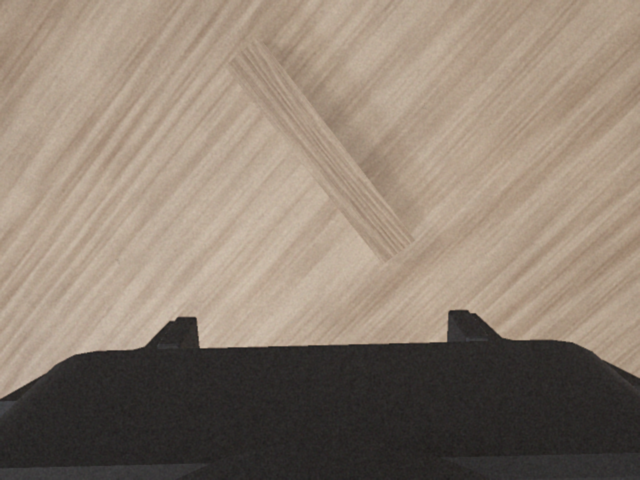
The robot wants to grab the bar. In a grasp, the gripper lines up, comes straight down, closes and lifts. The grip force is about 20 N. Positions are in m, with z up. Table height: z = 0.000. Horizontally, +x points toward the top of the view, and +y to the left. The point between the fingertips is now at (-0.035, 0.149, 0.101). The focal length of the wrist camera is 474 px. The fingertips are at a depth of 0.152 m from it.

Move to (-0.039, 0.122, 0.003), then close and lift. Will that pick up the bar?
No

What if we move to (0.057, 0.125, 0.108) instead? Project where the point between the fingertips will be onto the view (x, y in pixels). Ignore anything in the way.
(417, 31)
